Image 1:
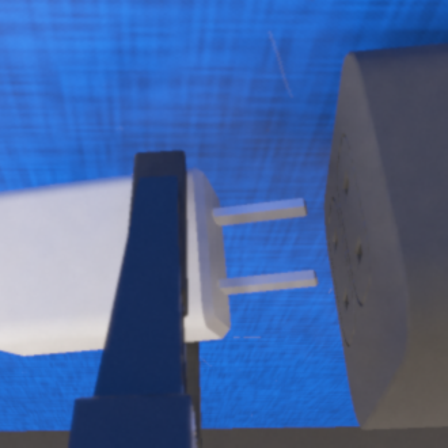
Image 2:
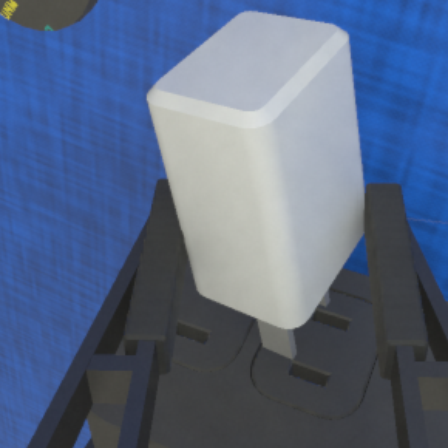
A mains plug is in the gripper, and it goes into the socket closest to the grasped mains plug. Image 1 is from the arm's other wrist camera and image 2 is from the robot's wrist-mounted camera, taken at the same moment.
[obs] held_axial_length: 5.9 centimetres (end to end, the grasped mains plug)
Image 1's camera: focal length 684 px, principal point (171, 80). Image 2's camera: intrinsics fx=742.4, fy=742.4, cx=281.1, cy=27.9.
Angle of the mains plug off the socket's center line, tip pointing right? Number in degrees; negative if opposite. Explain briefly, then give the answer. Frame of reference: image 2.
Tip at (297, 324)
50 mm back along its center line: (258, 104)
If it were straight, that would be at (294, 111)
The difference has a component of 36.6 px left
At about 6.52 px/mm, that's 36.6 / 6.52 = 5.6 mm
Its back end leans asin(5.6 / 50) = 6° that way, so its tip points right
=> 6
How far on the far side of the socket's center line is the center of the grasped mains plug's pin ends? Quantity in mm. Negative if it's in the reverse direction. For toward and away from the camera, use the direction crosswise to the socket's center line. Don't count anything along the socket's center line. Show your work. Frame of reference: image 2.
Image 2: tip at (297, 324), socket at (320, 345)
Image 1: tip at (311, 241), socket at (351, 218)
Let g be the gap along the axis, d the offset away from image 2's camera, and s the offset to the right in image 2
s ≈ -4.3 mm
In image 2 it looks 3.4 mm out along the axis: 0.58 g + 0.81 d + 0.02 s = 3.4
In image 1 it looks 7.3 mm out along the axis: 0.99 g + 0.11 d - 0.11 s = 7.3
Solving: g = 7.0 mm, d = -0.7 mm
=> -0.7
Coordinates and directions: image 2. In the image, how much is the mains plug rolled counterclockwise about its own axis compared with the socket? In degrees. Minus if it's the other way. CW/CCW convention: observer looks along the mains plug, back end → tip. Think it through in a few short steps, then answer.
Across its tip, its midline runs from (283, 318) to (312, 330)
Matched to the socket, that would run from (282, 320) to (313, 328)
So it's rolled about 8° clockwise
=> -8
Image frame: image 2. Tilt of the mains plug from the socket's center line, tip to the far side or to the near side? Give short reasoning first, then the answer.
If it were straight, the mains plug would be seen about 37° from end-on
It's seen about 40° from end-on
Its back end leans 40 - 37 = 3° to the far side, so its tip points to the near side
=> near side
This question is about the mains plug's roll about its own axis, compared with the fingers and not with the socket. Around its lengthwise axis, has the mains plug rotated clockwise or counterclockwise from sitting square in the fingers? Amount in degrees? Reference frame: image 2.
30° clockwise
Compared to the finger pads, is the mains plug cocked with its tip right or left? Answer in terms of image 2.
right
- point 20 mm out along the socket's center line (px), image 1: (236, 226)
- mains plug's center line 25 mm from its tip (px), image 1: (174, 256)
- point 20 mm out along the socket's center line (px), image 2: (320, 274)
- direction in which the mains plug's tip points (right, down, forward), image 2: [0.13, 0.87, 0.47]
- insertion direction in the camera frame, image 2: [0.02, 0.85, 0.52]
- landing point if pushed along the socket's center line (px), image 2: (297, 348)
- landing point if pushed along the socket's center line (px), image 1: (351, 239)
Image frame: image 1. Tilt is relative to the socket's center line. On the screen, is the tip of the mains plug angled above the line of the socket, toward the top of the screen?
Yes
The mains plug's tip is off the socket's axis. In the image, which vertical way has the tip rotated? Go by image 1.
Up
